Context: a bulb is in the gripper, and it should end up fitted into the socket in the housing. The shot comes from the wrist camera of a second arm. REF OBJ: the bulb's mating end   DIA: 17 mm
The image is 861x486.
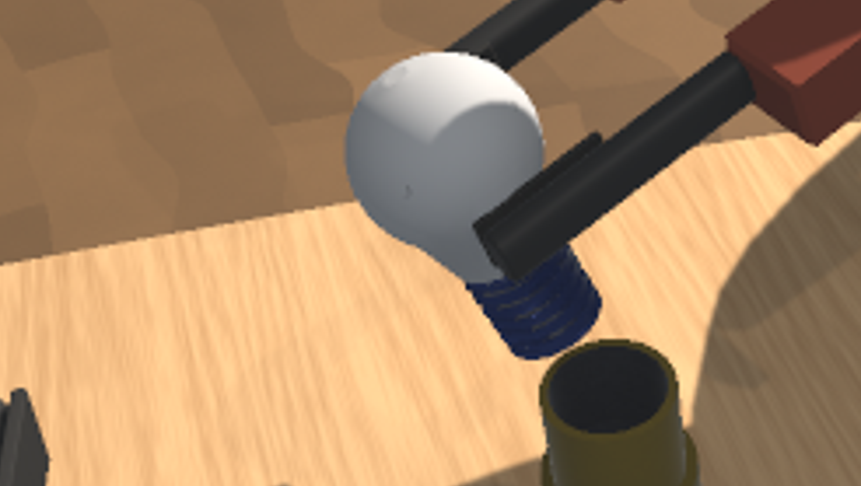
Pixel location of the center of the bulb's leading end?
[555, 323]
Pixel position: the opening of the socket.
[608, 388]
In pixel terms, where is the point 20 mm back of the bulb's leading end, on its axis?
[494, 228]
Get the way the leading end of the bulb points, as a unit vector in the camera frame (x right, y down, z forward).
[0.48, 0.67, 0.57]
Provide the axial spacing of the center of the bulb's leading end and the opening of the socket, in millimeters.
3.8
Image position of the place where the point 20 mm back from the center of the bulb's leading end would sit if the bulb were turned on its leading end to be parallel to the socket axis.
[539, 227]
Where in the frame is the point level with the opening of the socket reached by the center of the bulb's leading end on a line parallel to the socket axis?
[558, 340]
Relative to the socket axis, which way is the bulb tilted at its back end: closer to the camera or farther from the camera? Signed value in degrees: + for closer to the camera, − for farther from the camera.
-8
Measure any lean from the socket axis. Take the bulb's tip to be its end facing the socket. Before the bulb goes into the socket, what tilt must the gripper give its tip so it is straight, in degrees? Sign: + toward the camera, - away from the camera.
-8°
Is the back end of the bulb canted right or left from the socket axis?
Left
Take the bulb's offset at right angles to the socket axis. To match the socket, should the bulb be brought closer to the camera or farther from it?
Closer
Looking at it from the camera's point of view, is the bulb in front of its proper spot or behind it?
behind
